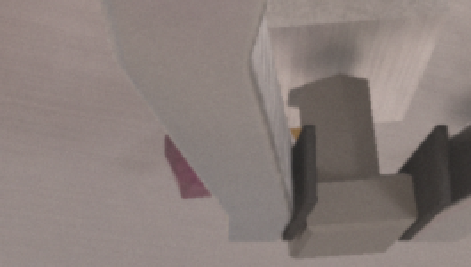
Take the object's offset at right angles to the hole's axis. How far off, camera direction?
10.0 mm too close to the camera.
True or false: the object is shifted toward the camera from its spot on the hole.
True
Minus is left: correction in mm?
-1.8 mm
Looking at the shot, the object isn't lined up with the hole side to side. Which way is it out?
Right
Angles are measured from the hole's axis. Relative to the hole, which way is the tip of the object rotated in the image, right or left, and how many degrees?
Left, 3 degrees
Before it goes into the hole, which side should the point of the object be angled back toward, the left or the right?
It should be angled back toward the right.
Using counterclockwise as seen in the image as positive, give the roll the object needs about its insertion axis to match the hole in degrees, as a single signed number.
6
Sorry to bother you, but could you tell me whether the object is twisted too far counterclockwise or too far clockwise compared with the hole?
Clockwise
